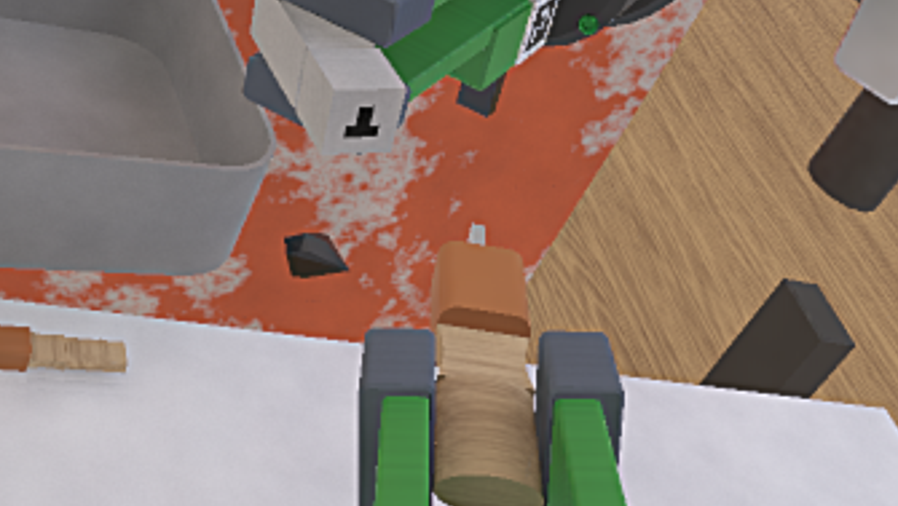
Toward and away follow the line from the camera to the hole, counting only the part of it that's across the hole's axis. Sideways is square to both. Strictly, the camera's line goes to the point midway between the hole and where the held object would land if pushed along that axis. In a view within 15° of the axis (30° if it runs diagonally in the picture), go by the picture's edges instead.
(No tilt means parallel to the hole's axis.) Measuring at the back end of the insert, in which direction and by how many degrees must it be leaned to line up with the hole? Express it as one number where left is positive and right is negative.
-15°

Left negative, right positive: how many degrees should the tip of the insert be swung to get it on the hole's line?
-15°

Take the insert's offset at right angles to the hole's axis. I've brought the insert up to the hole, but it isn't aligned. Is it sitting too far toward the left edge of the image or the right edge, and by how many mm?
The right edge, 5 mm

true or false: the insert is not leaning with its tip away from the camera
false

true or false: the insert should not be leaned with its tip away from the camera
true

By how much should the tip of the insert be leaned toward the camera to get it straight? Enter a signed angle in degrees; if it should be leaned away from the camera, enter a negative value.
22°

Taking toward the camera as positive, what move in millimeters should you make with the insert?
17 mm
